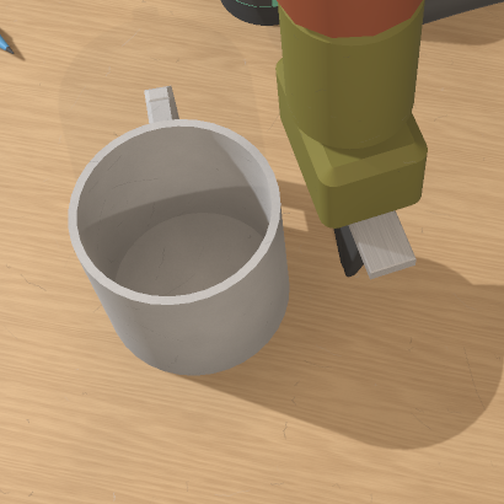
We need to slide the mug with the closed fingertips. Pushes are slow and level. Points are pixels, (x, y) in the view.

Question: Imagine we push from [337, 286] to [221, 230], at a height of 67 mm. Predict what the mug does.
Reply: It slides along with almost no turn.
